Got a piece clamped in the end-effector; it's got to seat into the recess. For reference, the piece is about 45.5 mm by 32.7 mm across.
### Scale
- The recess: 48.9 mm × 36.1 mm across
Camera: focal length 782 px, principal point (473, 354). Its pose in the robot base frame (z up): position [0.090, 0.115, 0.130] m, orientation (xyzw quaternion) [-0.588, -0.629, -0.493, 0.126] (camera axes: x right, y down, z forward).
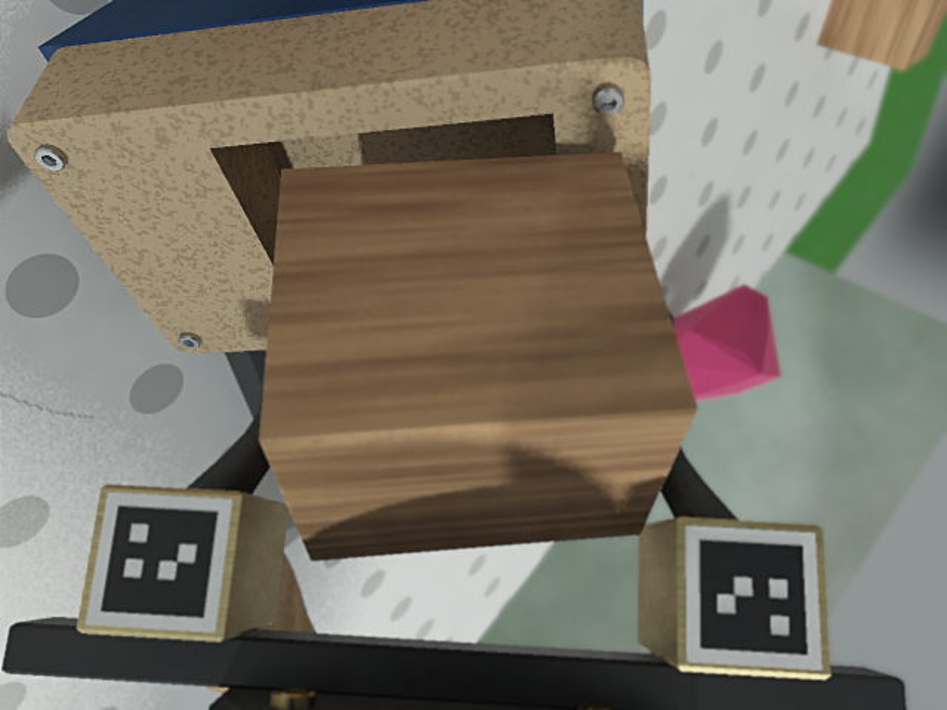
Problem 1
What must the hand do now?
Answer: Swing the piece's rear end 7.6 degrees to the left, pivoting on its leading end. Twist it 9.7 degrees anticlockwise, as seen from its rear end. Shift the piece 0.0078 m to the left and 0.0020 m away from the viewer. Then push it straight in.
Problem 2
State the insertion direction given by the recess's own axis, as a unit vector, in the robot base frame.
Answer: [-0.47, 0.62, -0.63]
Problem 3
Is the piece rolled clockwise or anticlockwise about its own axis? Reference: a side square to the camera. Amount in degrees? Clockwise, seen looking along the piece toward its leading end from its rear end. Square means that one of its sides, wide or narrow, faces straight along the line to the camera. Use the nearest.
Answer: 3.5 degrees clockwise
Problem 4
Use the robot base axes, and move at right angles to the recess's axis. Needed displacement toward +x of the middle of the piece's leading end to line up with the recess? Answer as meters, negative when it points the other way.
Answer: +0.0029
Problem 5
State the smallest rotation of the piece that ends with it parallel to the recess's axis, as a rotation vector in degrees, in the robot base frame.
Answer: [6, 4, 0]
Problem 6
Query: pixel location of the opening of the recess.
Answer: (405, 224)
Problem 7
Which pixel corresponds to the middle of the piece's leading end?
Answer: (454, 244)
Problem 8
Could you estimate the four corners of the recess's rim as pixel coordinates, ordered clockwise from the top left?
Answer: (209, 148), (553, 113), (569, 288), (295, 306)
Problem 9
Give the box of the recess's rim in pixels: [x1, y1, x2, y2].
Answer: [209, 113, 569, 306]
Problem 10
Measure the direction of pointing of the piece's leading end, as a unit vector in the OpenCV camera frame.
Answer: [-0.09, -0.81, 0.58]
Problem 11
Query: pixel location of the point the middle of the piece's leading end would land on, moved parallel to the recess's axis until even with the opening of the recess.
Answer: (456, 221)
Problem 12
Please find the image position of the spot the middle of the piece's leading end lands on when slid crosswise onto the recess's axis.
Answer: (402, 247)
